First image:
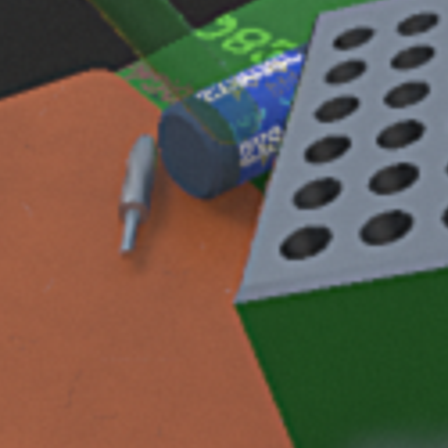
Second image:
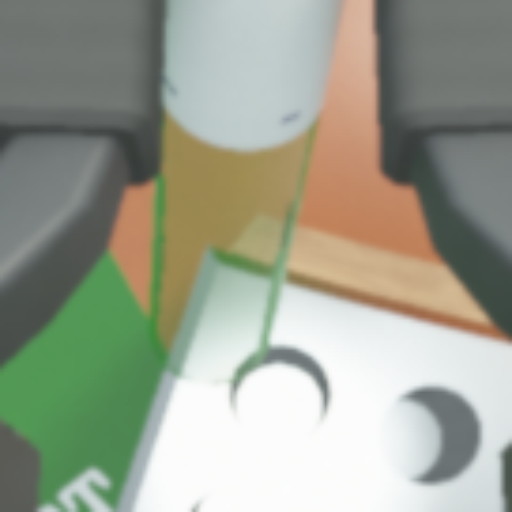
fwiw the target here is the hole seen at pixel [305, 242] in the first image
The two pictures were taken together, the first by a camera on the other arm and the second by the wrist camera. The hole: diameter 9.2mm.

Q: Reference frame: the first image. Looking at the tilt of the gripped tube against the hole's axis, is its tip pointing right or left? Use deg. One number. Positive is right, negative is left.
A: +19
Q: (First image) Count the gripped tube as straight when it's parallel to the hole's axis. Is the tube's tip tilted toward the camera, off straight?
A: Yes.
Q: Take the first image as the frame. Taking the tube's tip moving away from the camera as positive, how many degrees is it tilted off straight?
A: -7°
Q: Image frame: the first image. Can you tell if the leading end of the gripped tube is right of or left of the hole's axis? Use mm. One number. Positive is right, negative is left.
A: -2.3
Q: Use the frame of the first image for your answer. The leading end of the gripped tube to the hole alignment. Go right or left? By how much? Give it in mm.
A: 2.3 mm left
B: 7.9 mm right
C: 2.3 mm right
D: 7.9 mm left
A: C
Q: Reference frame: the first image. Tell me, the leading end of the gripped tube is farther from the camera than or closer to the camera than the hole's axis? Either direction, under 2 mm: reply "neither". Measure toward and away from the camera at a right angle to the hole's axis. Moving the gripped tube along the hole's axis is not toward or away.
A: closer
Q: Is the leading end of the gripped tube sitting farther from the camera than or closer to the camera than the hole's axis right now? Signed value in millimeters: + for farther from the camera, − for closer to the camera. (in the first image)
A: -5.2
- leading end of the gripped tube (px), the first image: [248, 135]
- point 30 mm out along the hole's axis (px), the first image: [245, 86]
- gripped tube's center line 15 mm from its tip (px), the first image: [186, 65]
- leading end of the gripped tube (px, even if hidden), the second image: [207, 350]
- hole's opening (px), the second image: [280, 393]
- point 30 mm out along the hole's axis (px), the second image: [283, 372]
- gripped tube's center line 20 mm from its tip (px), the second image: [225, 213]
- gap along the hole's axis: 24.6 mm
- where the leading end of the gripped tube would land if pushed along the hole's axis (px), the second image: [219, 372]
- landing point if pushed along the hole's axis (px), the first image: [299, 264]
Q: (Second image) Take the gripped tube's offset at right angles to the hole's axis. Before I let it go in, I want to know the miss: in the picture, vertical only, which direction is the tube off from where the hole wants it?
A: Up
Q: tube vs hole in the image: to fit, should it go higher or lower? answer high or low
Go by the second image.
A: low
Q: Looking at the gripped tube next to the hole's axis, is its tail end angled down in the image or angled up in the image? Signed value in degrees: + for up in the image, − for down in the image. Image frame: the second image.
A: +20
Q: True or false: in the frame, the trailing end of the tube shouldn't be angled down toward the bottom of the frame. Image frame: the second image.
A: False
